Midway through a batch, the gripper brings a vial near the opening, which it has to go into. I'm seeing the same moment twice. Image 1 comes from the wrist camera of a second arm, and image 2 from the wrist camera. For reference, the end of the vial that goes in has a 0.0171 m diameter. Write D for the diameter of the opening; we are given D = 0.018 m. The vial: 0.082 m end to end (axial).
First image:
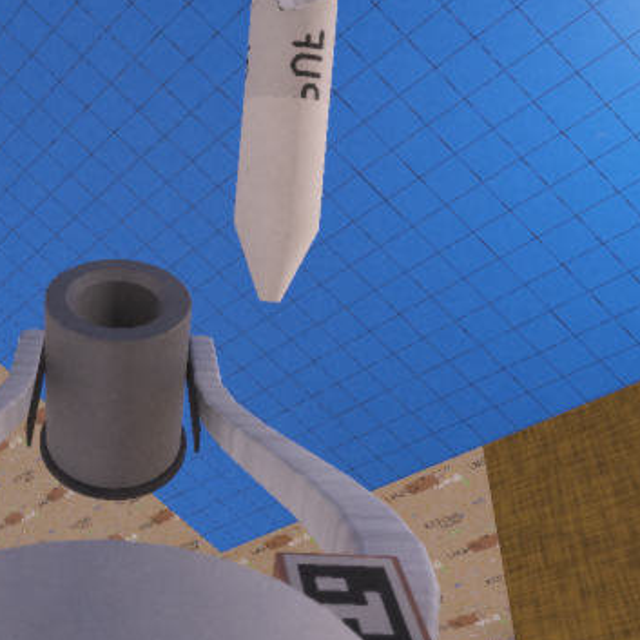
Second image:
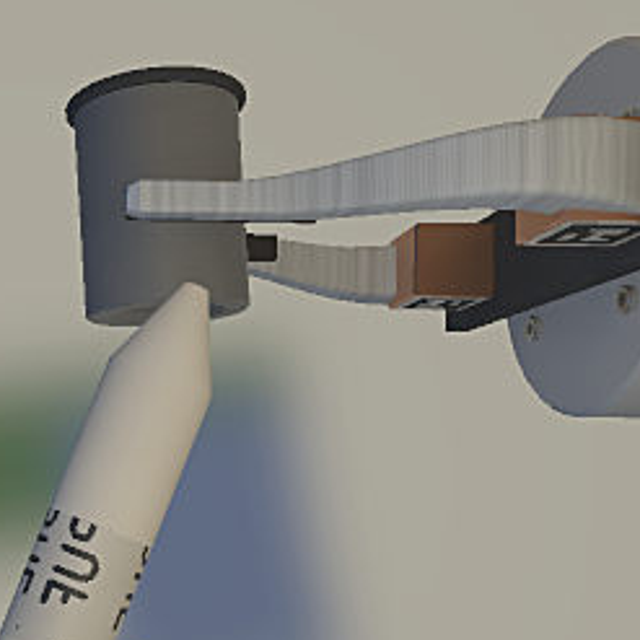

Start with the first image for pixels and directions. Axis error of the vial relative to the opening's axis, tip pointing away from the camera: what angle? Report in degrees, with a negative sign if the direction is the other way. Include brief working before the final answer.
If it were straight, the vial would be seen about 57° from end-on
It's seen about 82° from end-on
Its back end leans 82 - 57 = 25° farther from the camera, so its tip points closer to the camera
=> -25
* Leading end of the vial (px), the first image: (269, 300)
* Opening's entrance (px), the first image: (118, 296)
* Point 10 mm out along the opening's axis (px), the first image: (119, 254)
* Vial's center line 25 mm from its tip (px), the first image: (279, 178)
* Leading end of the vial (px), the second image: (195, 288)
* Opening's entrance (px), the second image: (167, 314)
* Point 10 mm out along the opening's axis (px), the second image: (170, 367)
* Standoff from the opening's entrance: 1.0 mm
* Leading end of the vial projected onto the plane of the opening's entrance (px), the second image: (195, 282)
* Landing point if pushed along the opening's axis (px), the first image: (268, 304)

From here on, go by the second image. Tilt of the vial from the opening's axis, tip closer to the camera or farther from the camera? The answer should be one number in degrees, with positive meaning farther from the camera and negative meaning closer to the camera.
7

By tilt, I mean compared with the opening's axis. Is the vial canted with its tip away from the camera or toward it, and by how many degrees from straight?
Tip away from the camera, 7°
